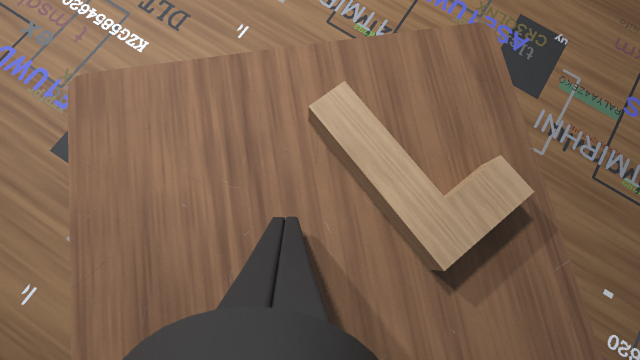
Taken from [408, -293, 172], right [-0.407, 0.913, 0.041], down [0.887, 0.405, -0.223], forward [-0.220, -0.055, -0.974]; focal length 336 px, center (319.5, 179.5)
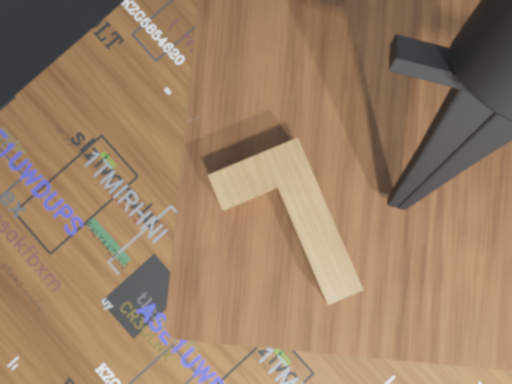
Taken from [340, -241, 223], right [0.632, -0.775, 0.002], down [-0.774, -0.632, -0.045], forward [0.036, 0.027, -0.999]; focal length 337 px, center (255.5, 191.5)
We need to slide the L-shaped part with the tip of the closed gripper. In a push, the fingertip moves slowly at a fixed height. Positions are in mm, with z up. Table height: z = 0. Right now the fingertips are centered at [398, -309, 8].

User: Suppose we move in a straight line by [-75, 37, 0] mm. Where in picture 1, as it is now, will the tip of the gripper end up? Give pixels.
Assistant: [410, 122]

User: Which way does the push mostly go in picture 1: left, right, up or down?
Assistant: right

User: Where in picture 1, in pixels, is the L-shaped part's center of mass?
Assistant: [411, 181]

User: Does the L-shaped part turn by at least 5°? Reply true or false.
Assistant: true

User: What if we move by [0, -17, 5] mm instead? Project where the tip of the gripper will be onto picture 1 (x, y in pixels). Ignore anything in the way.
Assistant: [251, 207]

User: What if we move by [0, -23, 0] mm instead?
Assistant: [242, 203]

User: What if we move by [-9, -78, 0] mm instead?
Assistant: [151, 143]
